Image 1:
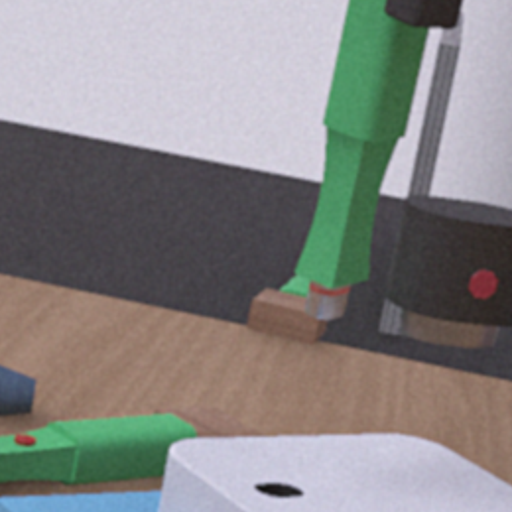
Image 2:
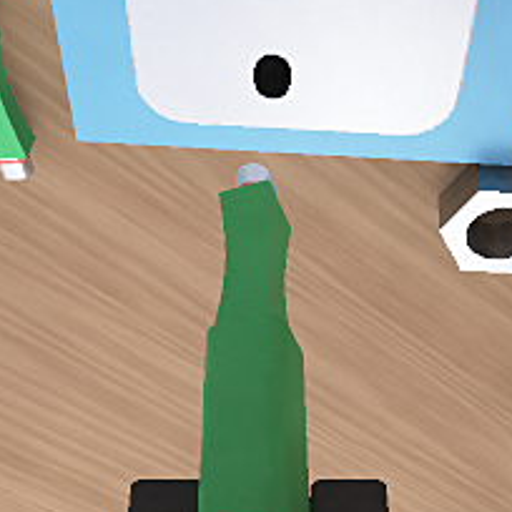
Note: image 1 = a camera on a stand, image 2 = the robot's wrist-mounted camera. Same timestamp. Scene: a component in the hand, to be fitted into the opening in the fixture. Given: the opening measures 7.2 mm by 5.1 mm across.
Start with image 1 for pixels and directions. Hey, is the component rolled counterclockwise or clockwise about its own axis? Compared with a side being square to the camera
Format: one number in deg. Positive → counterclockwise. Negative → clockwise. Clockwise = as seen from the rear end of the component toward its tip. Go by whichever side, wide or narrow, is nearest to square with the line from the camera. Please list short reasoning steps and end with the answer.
Across its tip, its midline runs from (311, 307) to (336, 318)
Square to the camera, that would run from (308, 309) to (339, 315)
So it's rolled about 32° clockwise
=> -32

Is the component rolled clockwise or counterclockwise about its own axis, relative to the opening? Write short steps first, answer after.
Across its tip, its midline runs from (311, 307) to (336, 318)
Matched to the opening, that would run from (315, 306) to (332, 318)
So it's rolled about 20° counterclockwise
=> Counterclockwise

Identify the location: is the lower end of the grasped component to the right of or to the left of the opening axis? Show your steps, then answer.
Tip at (323, 312), opening at (279, 490)
Gap along the axis ≈ 26.7 mm
Pushed straight in, it lands at (288, 489)
Its miss has a component of 9.1 px right
Scale that way ≈ 7.02 px/mm
Offset = 9.1 / 7.02 = 1.3 mm
=> Right

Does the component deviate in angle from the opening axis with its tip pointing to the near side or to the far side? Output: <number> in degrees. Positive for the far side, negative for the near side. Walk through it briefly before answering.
If it were straight, the component would be seen about 76° from end-on
It's seen about 71° from end-on
Its rear end leans 76 - 71 = 5° to the near side, so its tip points to the far side
=> 5
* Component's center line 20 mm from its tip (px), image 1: (353, 177)
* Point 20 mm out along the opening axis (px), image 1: (305, 358)
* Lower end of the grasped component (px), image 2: (255, 181)
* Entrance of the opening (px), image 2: (272, 77)
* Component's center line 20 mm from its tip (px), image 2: (255, 299)
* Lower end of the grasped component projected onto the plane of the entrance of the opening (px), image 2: (272, 67)
